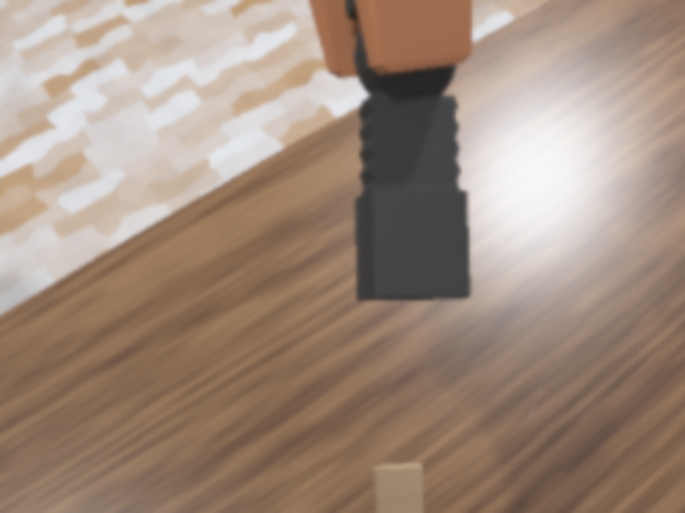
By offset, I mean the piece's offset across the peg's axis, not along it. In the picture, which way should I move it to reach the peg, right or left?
left

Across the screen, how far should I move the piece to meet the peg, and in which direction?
2.3 mm to the left

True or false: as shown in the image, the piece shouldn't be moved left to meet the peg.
False
